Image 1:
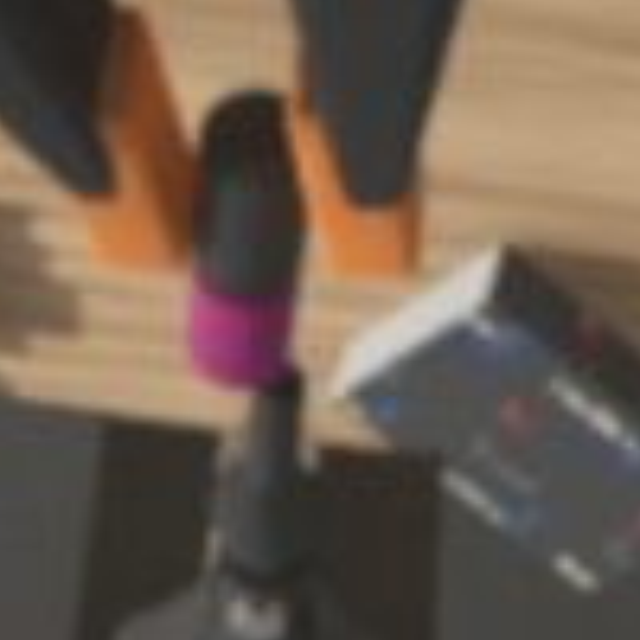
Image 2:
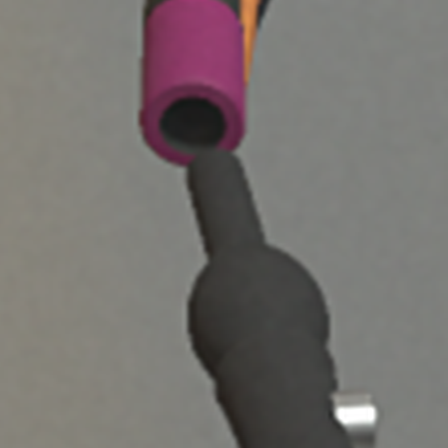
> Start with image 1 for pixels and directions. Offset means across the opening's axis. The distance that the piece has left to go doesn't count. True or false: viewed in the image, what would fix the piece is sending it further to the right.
False

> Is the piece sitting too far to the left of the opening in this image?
No

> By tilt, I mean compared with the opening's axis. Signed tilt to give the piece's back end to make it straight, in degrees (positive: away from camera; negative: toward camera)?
+9°

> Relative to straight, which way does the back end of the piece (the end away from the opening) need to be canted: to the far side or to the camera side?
Far side

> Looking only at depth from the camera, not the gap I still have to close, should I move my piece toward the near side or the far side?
Toward the far side.
